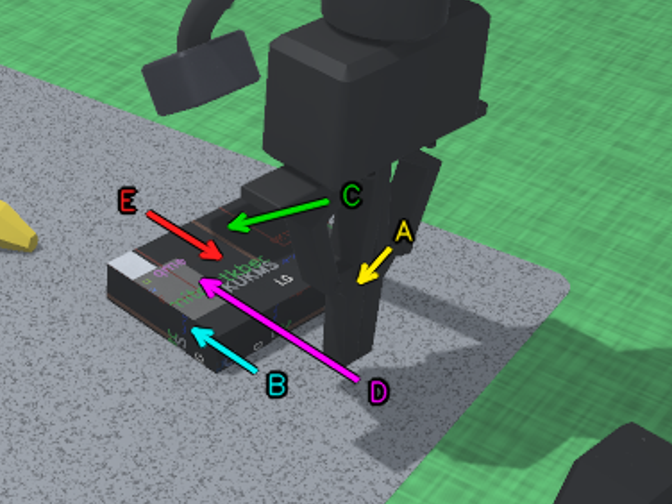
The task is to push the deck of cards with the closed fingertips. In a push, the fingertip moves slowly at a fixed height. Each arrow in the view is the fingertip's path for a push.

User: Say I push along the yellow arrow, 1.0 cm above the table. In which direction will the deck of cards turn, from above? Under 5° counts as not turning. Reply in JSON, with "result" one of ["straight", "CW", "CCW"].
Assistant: {"result": "CW"}
